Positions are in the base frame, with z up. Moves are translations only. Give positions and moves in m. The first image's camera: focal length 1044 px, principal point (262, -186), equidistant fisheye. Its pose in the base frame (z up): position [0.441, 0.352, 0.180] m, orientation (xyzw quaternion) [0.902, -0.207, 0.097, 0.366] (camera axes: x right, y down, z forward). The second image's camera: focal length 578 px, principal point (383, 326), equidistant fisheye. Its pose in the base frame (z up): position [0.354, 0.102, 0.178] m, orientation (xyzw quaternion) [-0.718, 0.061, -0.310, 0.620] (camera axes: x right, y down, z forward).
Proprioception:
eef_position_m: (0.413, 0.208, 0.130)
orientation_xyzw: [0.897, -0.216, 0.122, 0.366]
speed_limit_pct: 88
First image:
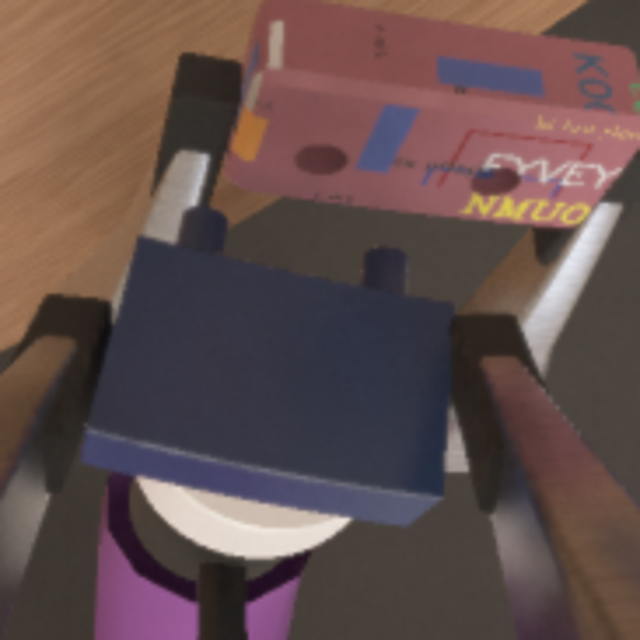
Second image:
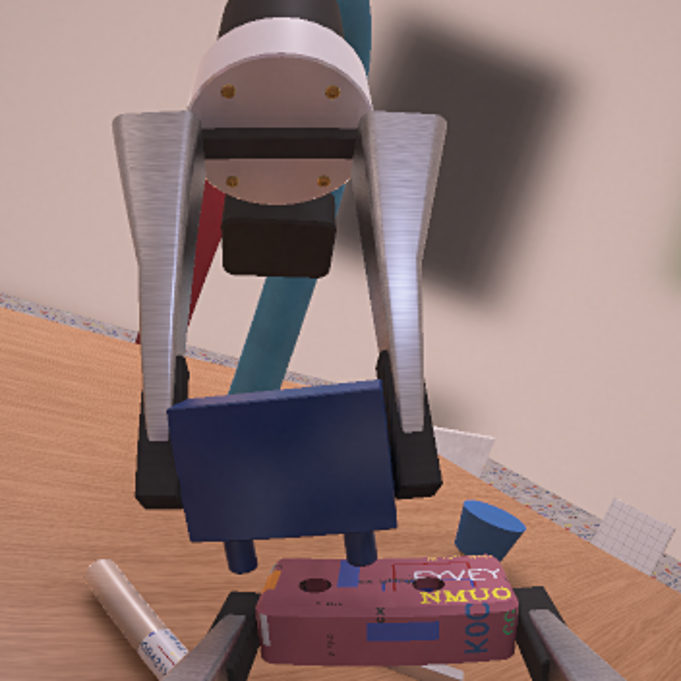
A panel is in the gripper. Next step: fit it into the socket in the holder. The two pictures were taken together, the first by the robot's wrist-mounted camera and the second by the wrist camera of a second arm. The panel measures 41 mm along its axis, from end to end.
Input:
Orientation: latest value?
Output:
[0.897, -0.216, 0.122, 0.366]
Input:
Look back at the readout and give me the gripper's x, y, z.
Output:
(0.413, 0.208, 0.130)
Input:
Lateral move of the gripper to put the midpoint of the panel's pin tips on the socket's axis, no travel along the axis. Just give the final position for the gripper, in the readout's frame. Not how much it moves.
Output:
(0.430, 0.208, 0.136)
